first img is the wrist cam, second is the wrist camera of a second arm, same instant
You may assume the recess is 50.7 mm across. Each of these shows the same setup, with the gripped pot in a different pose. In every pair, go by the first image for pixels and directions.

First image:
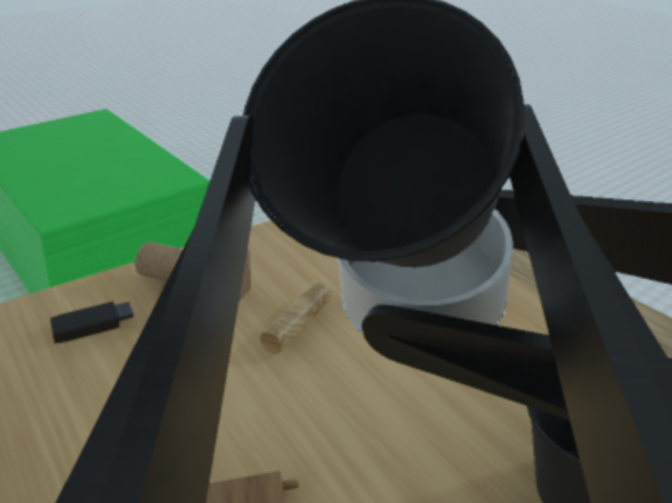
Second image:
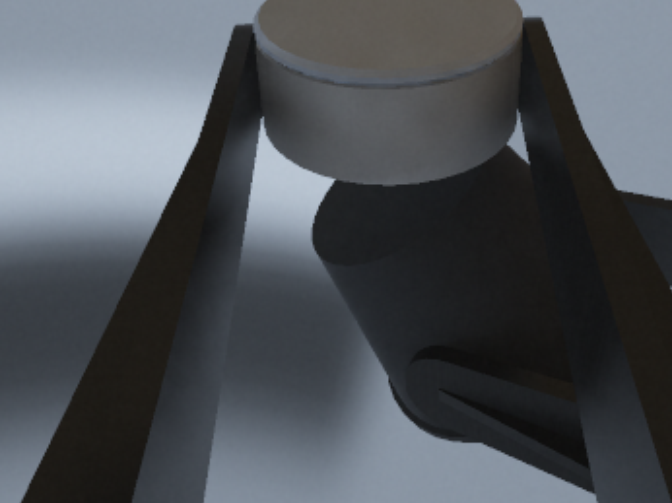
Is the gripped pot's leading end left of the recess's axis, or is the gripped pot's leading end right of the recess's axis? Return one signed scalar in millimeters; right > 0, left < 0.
-2.6

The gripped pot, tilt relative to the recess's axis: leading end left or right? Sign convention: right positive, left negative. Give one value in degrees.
10.6

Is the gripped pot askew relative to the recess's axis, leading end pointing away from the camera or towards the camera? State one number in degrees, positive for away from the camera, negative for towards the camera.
30.9

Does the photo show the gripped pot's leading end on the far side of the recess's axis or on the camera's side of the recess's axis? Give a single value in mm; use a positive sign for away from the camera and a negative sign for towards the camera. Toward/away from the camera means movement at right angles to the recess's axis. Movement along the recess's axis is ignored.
-0.2
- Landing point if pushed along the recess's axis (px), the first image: [414, 238]
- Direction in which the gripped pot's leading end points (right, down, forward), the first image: [0.27, 0.39, 0.88]

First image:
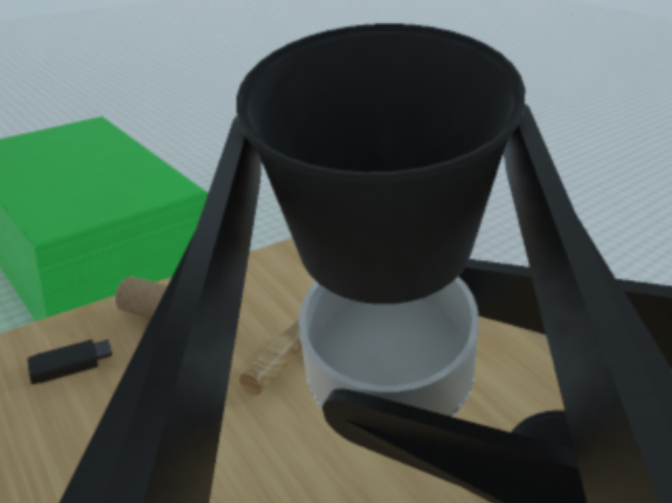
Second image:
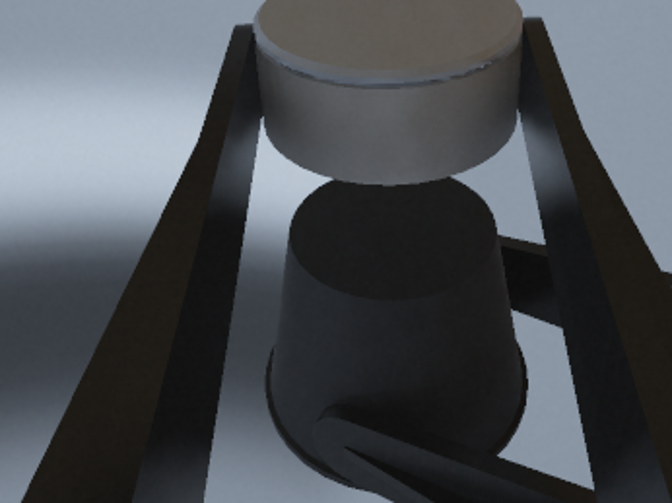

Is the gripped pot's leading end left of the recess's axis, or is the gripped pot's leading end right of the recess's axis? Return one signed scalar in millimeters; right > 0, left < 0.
0.0

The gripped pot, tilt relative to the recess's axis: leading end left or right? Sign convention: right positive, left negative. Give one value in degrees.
0.0

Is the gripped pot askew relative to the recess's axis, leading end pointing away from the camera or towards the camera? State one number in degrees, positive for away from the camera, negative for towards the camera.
0.0

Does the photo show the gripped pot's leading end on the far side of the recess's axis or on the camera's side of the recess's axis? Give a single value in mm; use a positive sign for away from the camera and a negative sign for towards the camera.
0.0
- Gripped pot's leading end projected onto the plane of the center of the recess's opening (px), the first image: [387, 313]
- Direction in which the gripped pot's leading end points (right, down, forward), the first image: [0.06, 0.81, 0.58]
